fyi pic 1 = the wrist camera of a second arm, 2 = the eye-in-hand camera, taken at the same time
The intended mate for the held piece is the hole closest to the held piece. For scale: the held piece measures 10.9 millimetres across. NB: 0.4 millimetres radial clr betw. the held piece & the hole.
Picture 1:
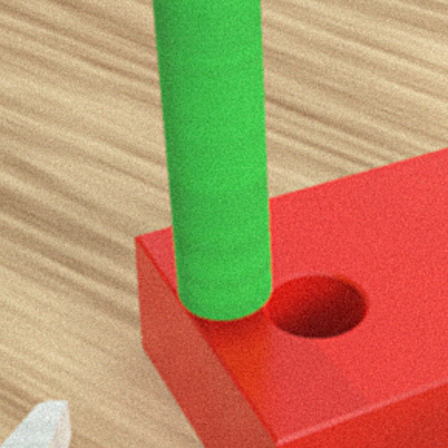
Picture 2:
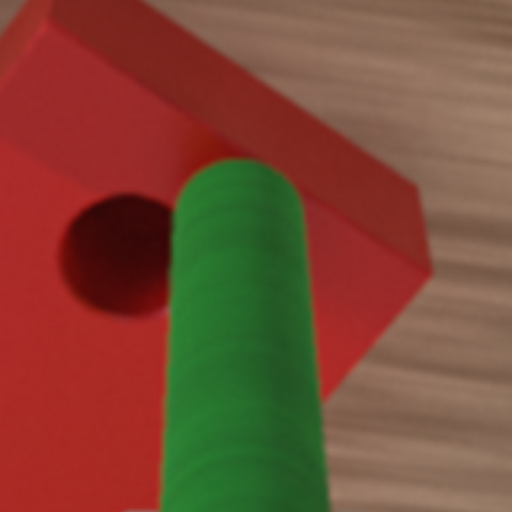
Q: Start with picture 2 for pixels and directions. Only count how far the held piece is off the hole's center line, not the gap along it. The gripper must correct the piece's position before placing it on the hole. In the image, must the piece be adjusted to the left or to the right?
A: To the left
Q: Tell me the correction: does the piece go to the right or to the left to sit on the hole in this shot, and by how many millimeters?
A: To the left, 9 millimeters
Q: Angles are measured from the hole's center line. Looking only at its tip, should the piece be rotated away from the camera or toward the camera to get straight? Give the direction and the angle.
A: Toward the camera, 2°
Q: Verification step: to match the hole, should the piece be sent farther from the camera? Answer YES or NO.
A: YES
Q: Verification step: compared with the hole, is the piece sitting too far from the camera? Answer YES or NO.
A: NO
